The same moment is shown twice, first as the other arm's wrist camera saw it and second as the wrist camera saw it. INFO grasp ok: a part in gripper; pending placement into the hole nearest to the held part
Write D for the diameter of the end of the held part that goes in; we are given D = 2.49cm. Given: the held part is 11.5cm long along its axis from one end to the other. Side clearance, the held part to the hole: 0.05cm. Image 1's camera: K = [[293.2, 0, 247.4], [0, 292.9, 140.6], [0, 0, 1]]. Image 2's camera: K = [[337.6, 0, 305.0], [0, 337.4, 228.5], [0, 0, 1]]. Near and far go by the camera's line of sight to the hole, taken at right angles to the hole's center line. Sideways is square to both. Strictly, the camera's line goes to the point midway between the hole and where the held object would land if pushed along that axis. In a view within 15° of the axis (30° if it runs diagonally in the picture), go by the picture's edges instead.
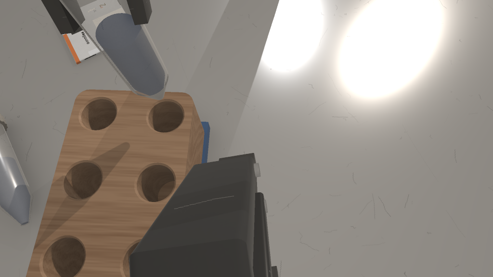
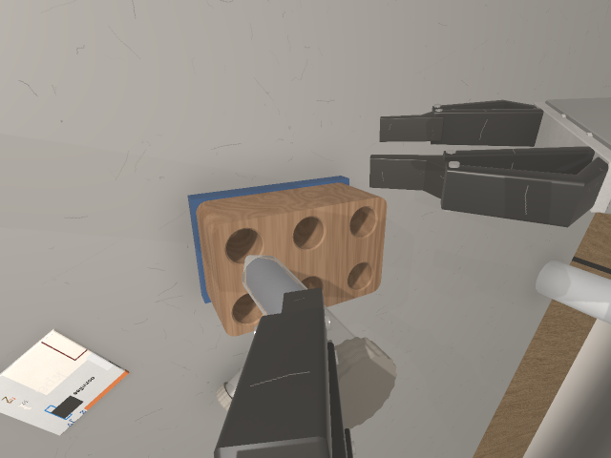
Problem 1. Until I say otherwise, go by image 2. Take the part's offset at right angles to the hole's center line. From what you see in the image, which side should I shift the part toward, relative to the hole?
The right
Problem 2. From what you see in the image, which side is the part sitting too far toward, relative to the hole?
The left
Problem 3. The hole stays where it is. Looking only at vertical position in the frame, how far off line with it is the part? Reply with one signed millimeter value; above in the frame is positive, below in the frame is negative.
+1.2 mm
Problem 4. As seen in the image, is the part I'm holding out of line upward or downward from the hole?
upward
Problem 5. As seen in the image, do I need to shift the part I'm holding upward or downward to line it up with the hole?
downward
